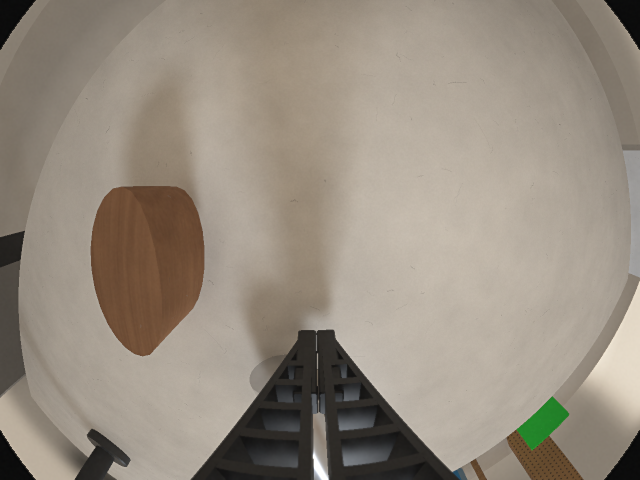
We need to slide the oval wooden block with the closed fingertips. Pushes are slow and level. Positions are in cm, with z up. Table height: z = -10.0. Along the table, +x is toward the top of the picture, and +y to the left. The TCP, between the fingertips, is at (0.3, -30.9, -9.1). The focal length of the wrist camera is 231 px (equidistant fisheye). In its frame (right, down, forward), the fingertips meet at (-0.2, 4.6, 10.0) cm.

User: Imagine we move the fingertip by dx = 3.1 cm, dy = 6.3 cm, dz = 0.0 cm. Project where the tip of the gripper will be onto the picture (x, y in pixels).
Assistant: (179, 274)

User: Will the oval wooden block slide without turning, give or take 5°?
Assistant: Yes
